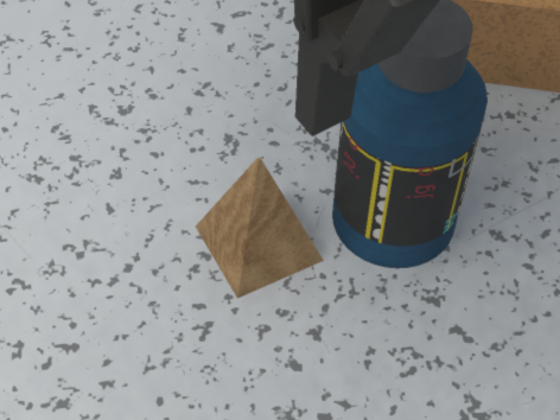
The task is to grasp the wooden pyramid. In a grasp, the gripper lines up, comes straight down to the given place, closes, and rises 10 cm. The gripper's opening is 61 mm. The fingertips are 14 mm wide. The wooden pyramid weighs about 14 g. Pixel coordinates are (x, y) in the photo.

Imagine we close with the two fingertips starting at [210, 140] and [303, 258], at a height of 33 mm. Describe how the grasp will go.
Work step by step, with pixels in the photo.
Way in: clear.
The fingers overlap it by 18 mm from their tips.
Width at the pads: 13 mm
Once gripped, the pads press on it about 20° from head-on.
Weight: about 14 g
Center of mass: [258, 223], 1 mm horizontally from the middle of where it's gripped
The pads can hold that.
Answer: It's held firmly, and lifts cleanly.
